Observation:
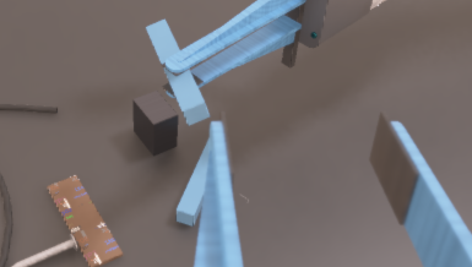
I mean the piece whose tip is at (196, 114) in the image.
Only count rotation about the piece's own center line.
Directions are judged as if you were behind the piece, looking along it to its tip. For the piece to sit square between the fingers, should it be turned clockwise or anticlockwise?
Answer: anticlockwise

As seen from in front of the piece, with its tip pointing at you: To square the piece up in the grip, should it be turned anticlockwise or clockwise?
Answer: clockwise

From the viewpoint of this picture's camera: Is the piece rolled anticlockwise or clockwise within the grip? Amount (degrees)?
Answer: 16° anticlockwise
